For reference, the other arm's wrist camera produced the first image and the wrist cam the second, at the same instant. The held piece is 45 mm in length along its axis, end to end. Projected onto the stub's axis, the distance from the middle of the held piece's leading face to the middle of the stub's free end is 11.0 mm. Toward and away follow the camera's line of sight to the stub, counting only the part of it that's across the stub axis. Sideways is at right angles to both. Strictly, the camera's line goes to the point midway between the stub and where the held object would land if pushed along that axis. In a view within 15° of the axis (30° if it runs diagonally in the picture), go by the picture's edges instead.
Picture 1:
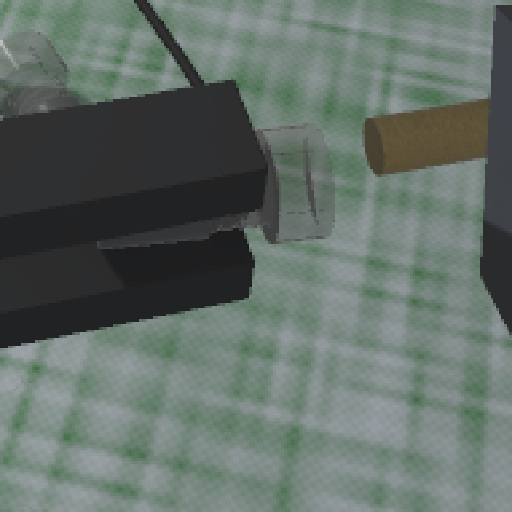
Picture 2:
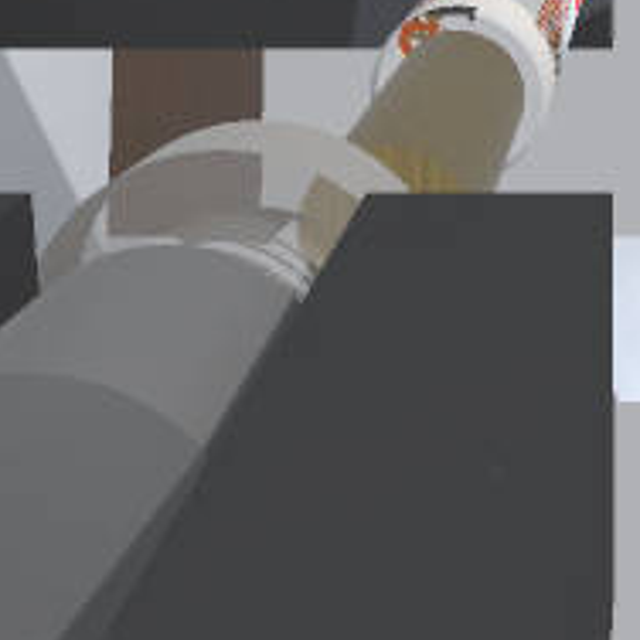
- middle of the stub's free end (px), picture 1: (373, 147)
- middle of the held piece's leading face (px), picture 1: (319, 180)
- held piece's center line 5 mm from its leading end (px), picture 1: (294, 182)
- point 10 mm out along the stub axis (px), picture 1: (325, 155)
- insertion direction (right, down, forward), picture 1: [0.97, -0.13, 0.19]
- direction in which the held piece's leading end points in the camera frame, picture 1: [0.98, -0.09, 0.15]
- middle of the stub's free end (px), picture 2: (386, 232)
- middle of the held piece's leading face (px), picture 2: (266, 303)
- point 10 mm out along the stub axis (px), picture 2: (362, 275)
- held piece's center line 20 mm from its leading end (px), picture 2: (189, 399)
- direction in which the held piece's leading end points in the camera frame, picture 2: [-0.01, -0.14, 0.99]
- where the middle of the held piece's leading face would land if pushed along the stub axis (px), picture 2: (299, 254)
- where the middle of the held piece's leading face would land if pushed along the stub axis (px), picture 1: (371, 170)
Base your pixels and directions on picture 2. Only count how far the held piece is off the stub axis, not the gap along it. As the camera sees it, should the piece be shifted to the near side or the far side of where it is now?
the near side
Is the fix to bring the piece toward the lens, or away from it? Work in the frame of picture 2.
Toward the lens, 4.3 mm.
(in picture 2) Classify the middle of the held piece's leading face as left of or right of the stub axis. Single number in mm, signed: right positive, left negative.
-4.1
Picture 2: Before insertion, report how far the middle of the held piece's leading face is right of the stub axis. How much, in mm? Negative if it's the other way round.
-4.1
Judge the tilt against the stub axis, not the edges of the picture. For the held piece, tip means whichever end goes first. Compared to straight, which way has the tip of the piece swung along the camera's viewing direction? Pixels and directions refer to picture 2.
Away from the camera
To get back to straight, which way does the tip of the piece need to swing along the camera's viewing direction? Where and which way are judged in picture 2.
Toward the camera
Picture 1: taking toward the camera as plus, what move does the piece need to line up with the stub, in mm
+3.8 mm
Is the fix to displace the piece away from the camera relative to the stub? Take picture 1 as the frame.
No
